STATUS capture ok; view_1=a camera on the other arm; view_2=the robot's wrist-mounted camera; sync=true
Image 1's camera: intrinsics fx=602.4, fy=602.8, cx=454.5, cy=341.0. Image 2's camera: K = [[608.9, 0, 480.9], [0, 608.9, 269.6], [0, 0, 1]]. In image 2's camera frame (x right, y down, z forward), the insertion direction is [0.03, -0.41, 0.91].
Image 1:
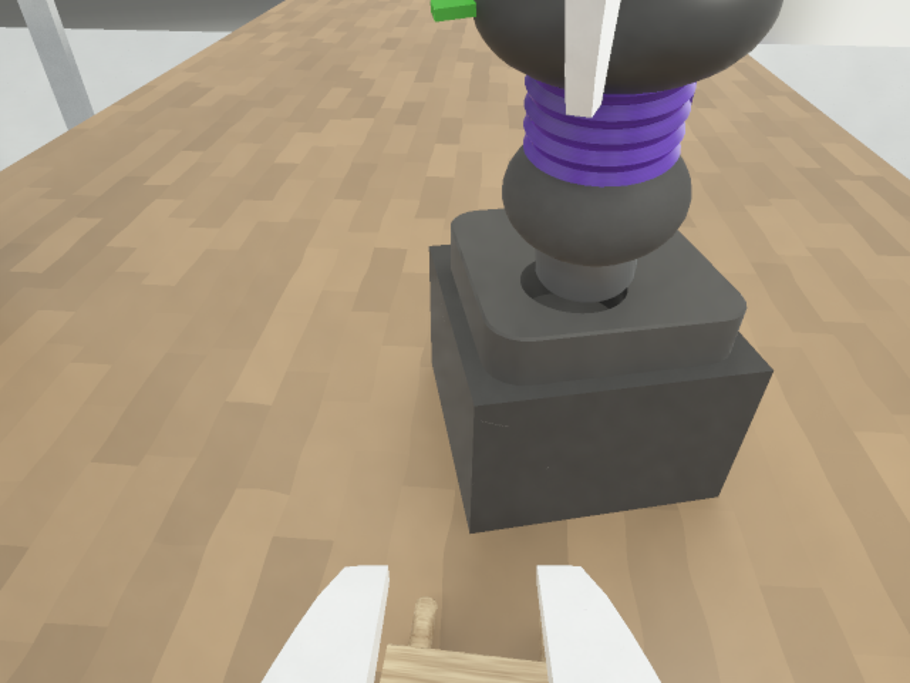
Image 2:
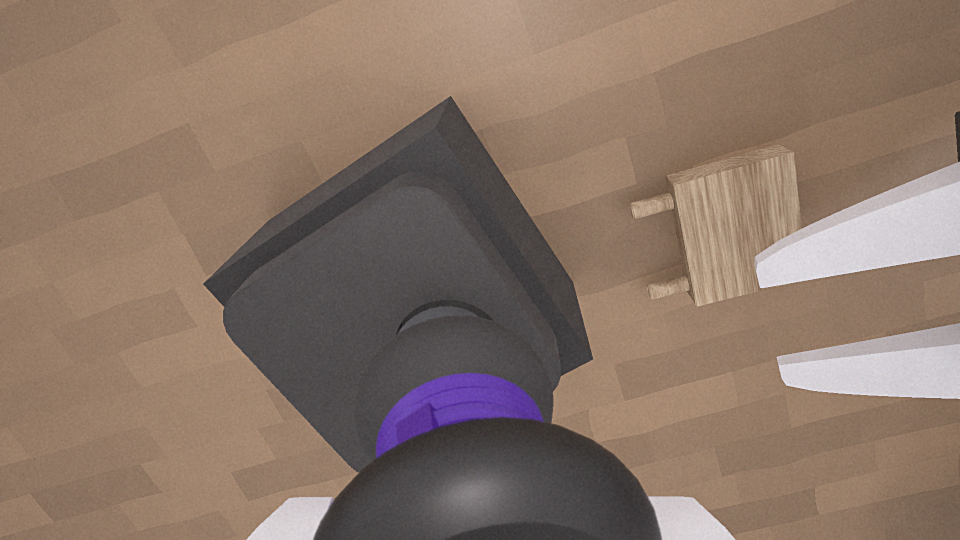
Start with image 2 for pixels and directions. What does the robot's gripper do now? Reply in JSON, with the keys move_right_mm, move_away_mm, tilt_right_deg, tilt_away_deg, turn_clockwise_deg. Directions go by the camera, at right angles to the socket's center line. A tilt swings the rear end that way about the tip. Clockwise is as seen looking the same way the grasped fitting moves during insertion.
{"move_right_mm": 1.5, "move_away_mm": 1.9, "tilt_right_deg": -10, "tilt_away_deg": 2, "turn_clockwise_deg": 0}
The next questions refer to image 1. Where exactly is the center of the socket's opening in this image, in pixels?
[573, 282]
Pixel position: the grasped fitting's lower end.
[583, 270]
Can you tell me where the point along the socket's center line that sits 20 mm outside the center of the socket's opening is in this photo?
[583, 218]
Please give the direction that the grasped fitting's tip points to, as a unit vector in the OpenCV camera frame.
[0.06, 0.67, 0.74]
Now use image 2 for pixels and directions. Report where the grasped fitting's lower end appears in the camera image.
[443, 349]
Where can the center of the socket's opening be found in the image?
[449, 348]
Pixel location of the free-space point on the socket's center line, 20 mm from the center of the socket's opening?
[443, 391]
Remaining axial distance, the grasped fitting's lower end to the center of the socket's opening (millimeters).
4 mm
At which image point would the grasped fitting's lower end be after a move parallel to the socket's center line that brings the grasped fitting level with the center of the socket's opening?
[444, 342]
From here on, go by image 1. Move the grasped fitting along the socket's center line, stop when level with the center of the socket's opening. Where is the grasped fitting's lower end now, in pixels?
[581, 282]
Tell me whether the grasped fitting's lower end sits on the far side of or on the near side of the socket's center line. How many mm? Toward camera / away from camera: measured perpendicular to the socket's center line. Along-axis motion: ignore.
1 mm to the far side
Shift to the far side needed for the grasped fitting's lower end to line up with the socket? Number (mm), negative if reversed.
-1
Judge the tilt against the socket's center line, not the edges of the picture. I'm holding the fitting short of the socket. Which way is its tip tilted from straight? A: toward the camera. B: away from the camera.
B
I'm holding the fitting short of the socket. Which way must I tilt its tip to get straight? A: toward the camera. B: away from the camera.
A
